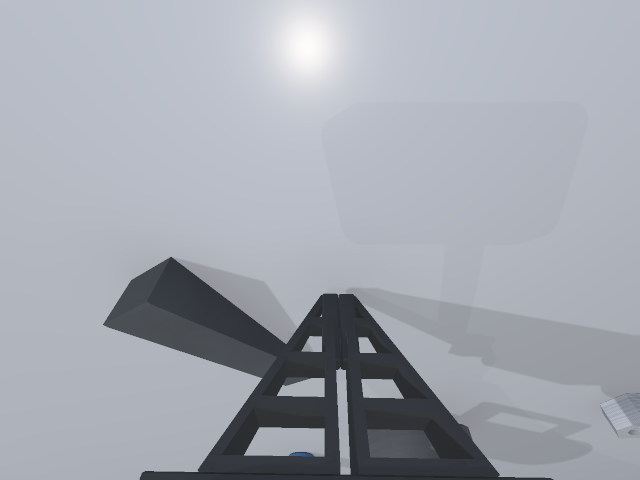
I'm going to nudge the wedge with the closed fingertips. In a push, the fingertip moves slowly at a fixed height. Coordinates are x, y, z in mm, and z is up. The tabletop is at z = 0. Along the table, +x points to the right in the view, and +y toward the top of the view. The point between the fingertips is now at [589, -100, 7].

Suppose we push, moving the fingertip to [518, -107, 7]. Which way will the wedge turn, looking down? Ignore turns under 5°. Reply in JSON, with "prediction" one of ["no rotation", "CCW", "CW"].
{"prediction": "CCW"}

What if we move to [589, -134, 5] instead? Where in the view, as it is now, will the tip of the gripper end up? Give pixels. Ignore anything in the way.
[335, 338]
